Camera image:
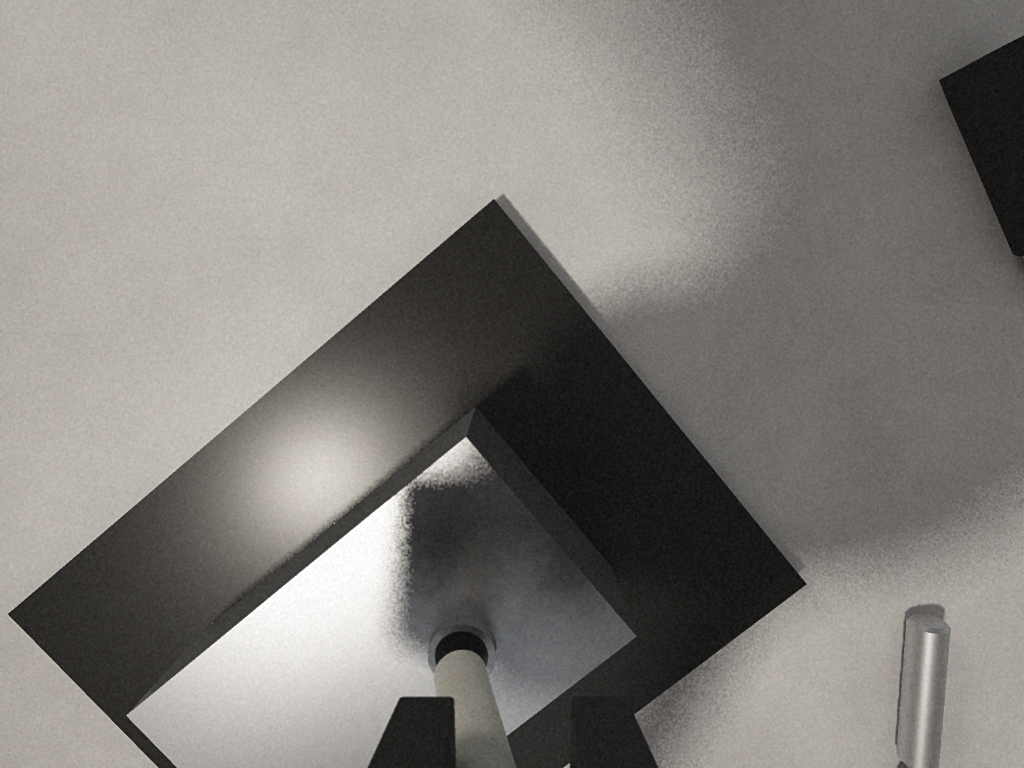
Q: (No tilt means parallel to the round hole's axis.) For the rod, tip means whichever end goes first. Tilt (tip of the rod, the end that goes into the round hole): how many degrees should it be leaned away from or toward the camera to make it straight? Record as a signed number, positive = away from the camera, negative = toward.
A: -3°

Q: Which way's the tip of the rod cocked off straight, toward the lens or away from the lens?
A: Away

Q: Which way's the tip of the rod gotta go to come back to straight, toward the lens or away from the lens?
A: Toward

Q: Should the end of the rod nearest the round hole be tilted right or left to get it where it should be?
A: right
